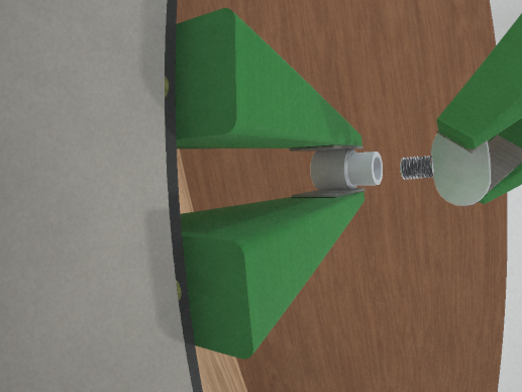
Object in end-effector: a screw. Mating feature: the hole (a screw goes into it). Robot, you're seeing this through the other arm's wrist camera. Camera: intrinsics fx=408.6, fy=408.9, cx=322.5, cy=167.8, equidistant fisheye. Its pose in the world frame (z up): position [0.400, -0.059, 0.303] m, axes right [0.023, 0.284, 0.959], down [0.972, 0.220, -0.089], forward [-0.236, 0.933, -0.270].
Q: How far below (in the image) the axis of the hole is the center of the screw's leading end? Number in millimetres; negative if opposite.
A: 0.4

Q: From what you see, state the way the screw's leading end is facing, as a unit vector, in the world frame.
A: [-0.05, 0.20, -0.98]

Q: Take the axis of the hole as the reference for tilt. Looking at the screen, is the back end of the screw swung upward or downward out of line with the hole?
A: upward

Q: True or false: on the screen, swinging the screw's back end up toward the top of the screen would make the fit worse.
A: True

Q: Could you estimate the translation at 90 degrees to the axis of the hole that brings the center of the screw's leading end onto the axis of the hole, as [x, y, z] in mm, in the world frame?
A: [-0.4, -0.3, 0.0]

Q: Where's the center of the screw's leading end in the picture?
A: (403, 168)

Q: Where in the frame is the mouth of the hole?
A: (377, 168)

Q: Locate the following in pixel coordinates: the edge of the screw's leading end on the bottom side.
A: (403, 179)

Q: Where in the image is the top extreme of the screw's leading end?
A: (402, 157)

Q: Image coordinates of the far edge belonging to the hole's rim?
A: (381, 168)

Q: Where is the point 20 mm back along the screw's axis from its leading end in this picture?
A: (458, 164)

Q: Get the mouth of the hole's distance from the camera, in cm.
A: 14.8 cm

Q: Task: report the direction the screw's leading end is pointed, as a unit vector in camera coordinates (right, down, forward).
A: [-0.88, 0.08, 0.46]

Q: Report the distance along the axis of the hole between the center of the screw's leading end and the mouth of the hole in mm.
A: 9.5 mm

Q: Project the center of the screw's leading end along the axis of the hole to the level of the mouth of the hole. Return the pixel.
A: (377, 169)
